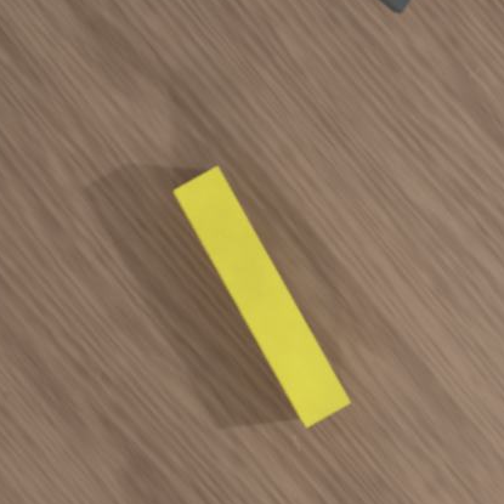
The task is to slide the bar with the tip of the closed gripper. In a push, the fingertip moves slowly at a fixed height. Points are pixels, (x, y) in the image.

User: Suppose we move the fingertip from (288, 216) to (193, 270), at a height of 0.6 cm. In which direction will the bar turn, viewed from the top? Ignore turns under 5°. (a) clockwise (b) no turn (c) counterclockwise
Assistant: c
